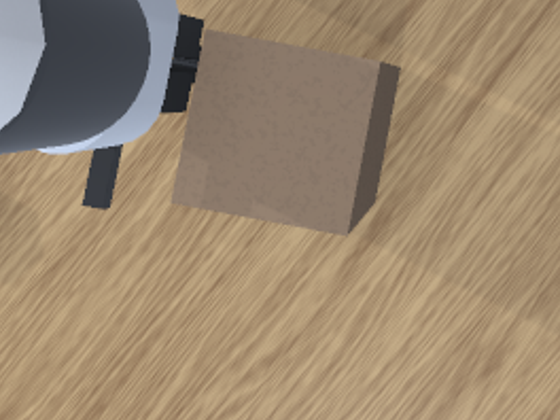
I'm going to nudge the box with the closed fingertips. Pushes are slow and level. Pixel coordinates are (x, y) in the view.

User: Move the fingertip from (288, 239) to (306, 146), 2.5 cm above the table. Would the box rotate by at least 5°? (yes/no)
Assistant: no
